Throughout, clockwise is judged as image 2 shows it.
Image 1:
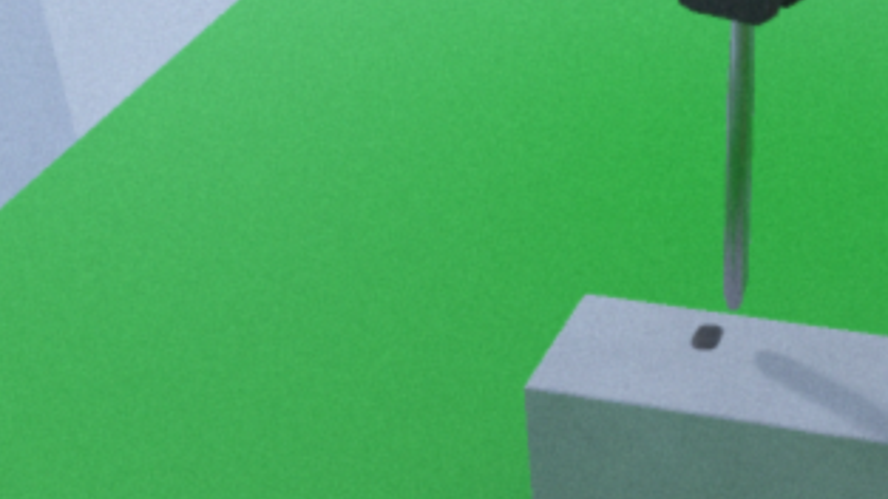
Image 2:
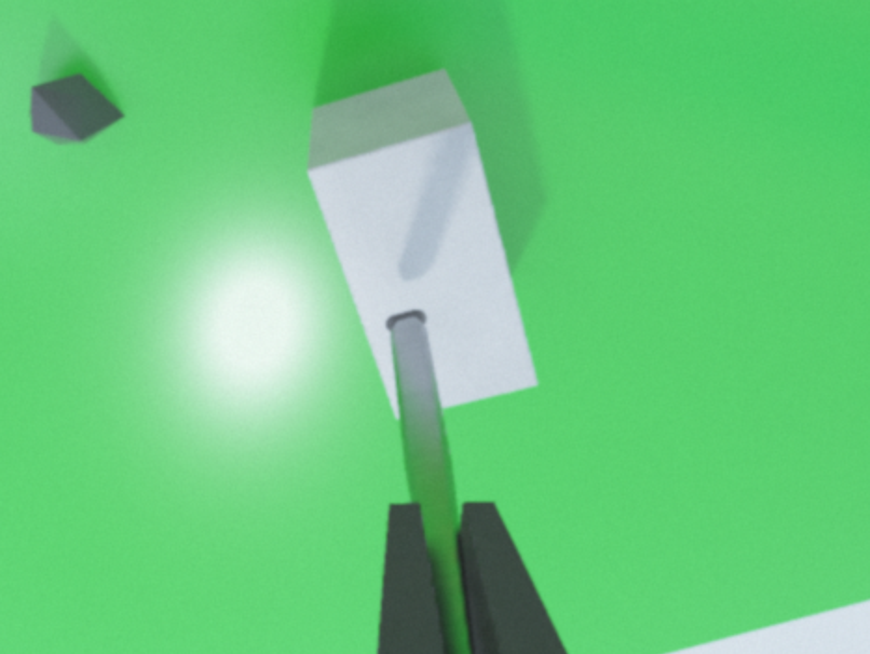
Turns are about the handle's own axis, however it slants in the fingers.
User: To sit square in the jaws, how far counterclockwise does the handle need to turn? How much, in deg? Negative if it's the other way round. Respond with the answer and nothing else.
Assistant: -16

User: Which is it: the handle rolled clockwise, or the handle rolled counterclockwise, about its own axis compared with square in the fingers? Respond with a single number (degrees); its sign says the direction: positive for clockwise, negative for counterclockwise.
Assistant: -16

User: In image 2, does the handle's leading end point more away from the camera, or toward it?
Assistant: Away
